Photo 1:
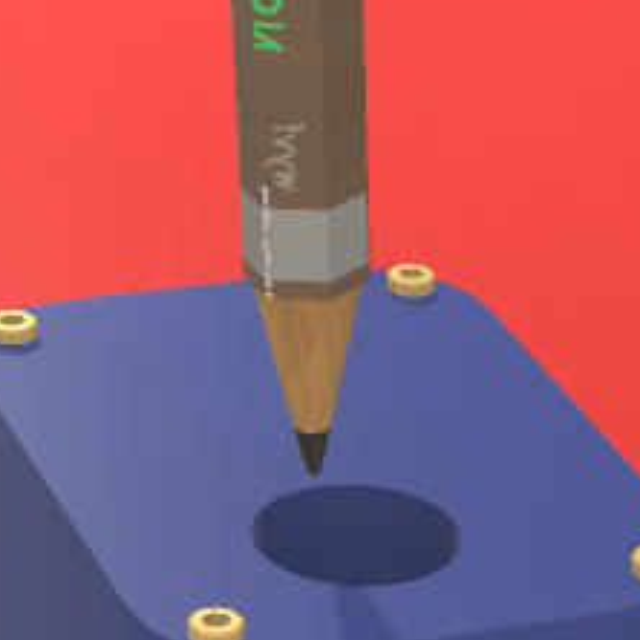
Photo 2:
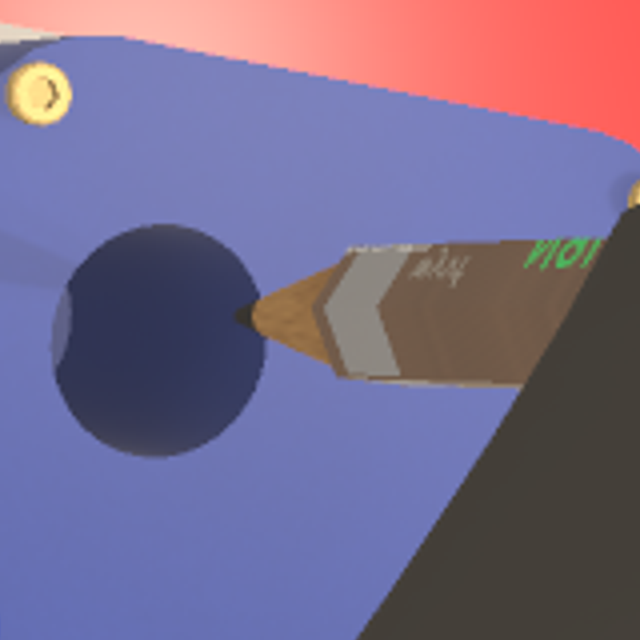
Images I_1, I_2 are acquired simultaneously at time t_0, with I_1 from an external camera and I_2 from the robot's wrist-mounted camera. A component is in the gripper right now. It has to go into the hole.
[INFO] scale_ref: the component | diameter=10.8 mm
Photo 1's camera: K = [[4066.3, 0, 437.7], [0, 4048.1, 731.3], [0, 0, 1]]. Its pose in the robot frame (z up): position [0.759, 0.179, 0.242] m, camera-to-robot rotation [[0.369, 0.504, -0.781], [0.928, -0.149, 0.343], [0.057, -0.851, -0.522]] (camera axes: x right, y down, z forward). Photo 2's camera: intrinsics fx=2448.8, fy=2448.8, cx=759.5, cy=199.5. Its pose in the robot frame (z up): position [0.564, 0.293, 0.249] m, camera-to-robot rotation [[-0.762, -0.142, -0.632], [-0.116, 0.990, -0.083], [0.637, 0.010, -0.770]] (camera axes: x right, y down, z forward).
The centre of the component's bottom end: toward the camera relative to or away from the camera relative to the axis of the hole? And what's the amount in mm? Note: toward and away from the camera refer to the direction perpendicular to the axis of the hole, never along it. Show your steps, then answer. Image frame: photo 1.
Photo 1: leading end at (314, 472), hole at (356, 534)
Photo 2: leading end at (239, 316), hole at (162, 340)
Let g be the gap along the axis, d the offset away from photo 1's camera, and s the offset to the right in photo 1
s ≈ -3.8 mm
In photo 1 it looks 5.1 mm out along the axis: 0.88 g + 0.48 d = 5.1
In photo 2 it looks 5.4 mm out along the axis: 0.44 g + 0.84 d - 0.33 s = 5.4
Solving: g = 4.3 mm, d = 2.7 mm
=> Away, 2.7 mm
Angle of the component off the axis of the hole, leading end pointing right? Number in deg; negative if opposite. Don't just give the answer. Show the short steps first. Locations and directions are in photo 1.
Leading end at (314, 472)
30 mm back along its center line: (302, 141)
If it were straight, that would be at (329, 147)
The difference has a component of 27.3 px left
At about 12.31 px/mm, that's 27.3 / 12.31 = 2.2 mm
Its back end leans asin(2.2 / 30) = 4° that way, so its leading end points right
=> 4
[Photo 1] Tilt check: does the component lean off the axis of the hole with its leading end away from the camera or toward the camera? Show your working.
If it were straight, the component would be seen about 62° from end-on
It's seen about 64° from end-on
Its back end leans 64 - 62 = 2° away from the camera, so its leading end points toward the camera
=> Toward
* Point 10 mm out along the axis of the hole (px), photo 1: (361, 430)
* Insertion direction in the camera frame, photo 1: [-0.06, 0.85, 0.52]
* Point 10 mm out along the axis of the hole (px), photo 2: (223, 348)
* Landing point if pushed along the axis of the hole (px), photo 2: (213, 313)
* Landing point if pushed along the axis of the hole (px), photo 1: (312, 516)
